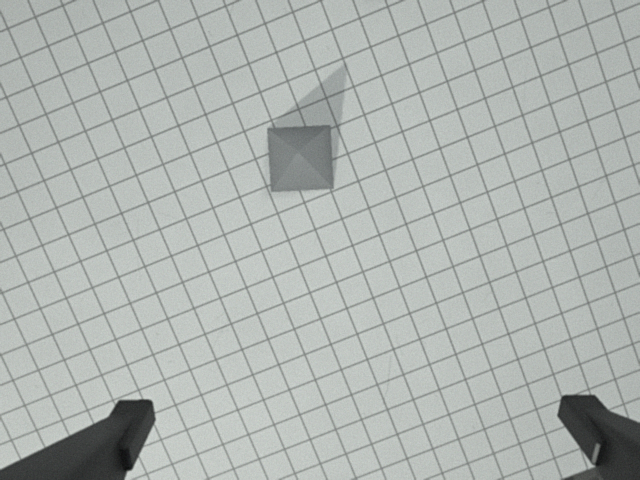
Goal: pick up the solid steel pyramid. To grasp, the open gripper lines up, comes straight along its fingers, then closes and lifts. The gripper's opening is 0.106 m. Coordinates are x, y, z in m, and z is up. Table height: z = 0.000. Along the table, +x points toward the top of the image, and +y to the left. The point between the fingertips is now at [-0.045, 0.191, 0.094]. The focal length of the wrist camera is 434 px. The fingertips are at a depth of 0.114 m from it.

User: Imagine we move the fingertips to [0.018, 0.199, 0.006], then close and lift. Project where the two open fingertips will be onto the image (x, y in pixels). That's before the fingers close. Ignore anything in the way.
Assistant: [204, 183] and [440, 181]

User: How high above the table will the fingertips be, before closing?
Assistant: 0.006 m

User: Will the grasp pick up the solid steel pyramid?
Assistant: No.
